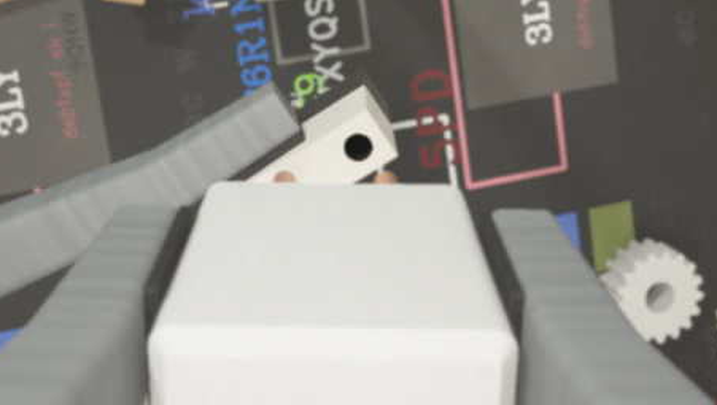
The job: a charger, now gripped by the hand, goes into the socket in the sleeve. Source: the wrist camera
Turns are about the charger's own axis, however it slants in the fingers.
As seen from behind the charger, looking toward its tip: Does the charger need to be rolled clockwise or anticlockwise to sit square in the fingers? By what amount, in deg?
0°

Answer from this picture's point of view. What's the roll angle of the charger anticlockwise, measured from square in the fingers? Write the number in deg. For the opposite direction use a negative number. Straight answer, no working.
0
